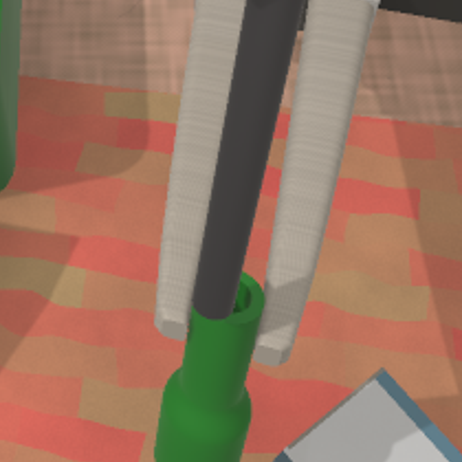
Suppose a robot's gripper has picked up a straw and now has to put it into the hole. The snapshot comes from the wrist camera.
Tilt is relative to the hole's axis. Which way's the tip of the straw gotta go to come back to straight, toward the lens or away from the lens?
Toward

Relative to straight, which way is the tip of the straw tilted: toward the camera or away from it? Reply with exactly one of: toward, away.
away

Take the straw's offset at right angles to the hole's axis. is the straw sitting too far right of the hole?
no

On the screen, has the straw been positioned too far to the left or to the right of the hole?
It has been positioned too far to the left.

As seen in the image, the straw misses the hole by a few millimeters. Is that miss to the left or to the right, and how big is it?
To the left, 2.8 mm

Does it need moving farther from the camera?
Yes.

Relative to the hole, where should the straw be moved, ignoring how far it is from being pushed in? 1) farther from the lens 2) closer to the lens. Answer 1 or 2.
1
